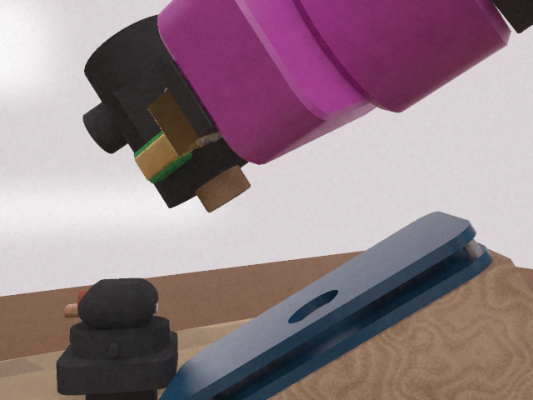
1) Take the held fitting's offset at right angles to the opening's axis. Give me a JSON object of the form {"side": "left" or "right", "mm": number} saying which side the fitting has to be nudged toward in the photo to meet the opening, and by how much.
{"side": "right", "mm": 5.5}

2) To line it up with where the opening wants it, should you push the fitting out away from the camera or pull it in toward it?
Pull in

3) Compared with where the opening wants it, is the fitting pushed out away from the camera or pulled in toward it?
Pushed out

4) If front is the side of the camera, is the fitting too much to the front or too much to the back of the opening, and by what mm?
Too much to the back, 15.3 mm.
